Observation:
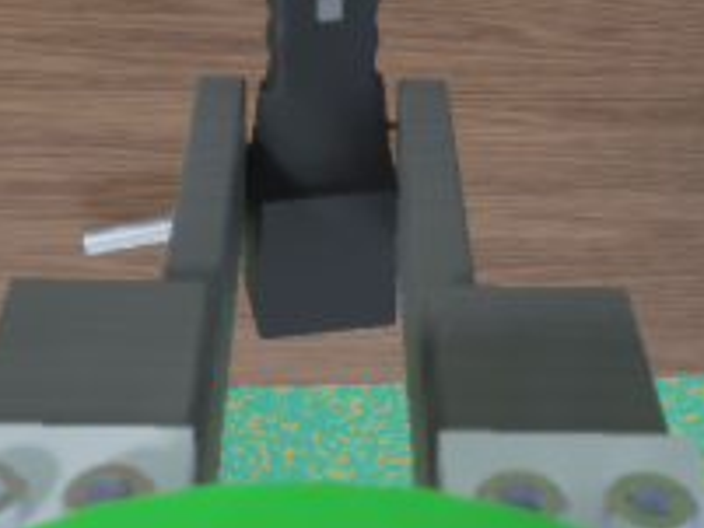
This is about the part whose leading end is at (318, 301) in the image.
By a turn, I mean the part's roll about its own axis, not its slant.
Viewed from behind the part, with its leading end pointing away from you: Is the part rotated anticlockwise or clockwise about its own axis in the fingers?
Anticlockwise
